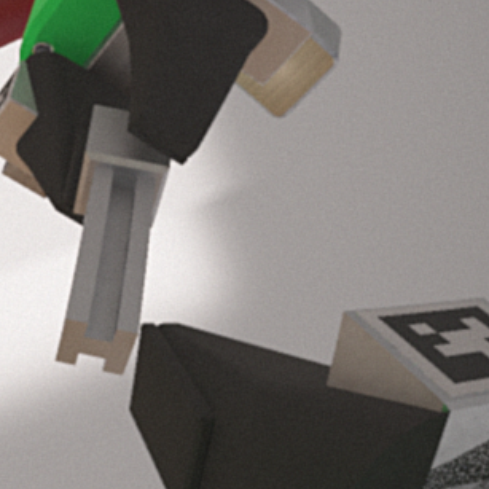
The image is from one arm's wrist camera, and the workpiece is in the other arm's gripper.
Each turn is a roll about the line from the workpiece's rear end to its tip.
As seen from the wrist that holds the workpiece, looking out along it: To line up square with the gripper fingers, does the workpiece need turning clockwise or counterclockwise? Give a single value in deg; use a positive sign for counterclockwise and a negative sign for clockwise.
25.1
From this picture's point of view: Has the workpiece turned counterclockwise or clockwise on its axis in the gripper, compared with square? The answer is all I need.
counterclockwise
